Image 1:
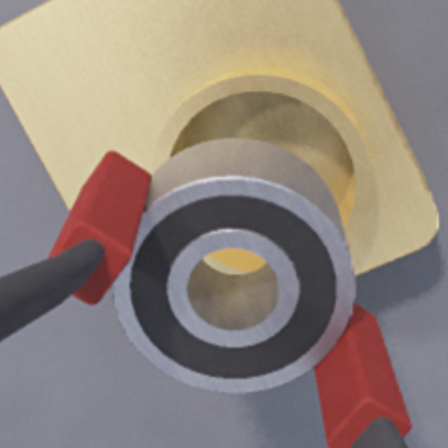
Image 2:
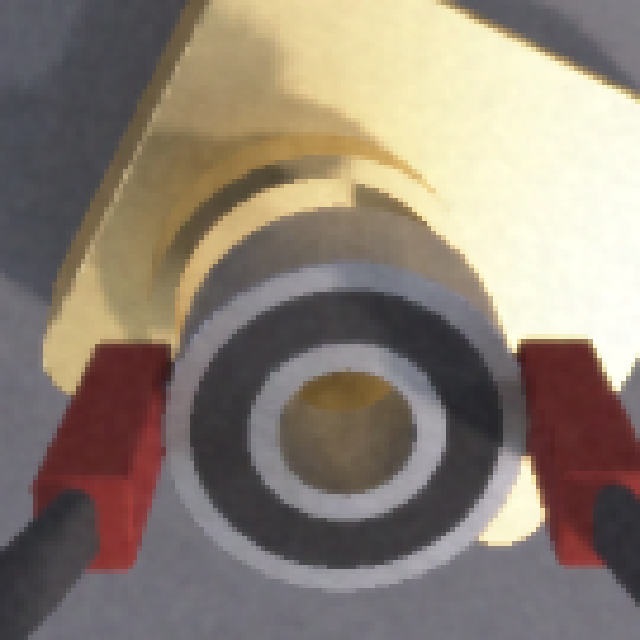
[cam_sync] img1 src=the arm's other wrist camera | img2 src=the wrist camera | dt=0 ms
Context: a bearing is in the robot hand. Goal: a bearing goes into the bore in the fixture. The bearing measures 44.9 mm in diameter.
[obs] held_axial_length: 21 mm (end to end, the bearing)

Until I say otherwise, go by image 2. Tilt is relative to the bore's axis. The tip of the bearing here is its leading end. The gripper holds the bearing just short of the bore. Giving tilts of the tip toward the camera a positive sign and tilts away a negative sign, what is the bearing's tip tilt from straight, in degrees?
-3°
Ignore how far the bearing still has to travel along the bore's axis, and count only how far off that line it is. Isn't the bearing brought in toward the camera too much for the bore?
Yes
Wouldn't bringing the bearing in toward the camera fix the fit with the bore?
No
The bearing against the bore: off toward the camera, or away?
toward the camera
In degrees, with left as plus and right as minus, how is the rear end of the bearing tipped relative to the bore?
+7°
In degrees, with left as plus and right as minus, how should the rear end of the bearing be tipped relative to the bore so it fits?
-7°
